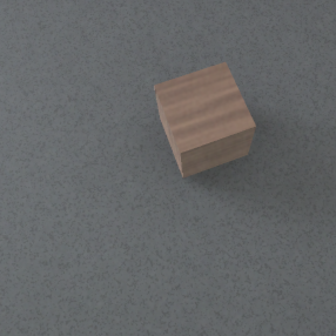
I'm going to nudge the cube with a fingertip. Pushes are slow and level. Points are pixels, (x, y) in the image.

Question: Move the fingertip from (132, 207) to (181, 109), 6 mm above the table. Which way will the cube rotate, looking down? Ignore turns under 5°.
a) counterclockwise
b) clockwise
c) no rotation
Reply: b
